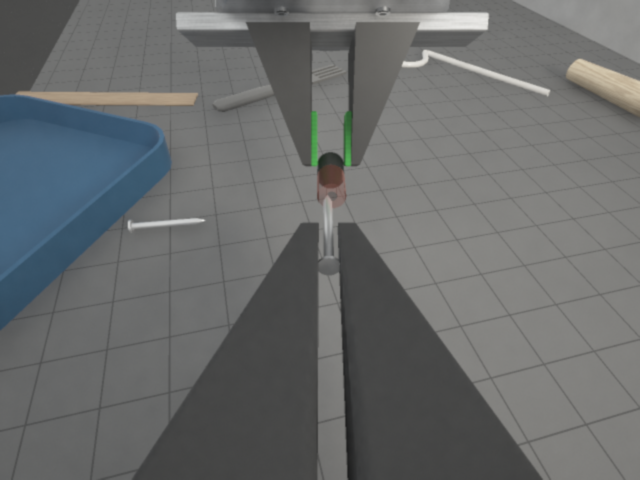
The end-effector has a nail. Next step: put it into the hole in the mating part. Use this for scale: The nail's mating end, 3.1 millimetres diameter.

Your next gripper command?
Shift the nail 1.5 mm right and 1.1 mm away from the camera. Then slide it straight in.
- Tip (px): (327, 195)
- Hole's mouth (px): (331, 196)
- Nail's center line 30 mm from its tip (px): (328, 250)
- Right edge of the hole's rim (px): (337, 196)
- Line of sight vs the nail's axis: 33.1°
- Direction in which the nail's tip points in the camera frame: [0.00, -0.64, 0.77]
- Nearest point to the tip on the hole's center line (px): (331, 197)
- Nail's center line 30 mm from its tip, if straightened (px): (328, 250)
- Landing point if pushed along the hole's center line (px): (327, 193)
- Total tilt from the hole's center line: 0.0°
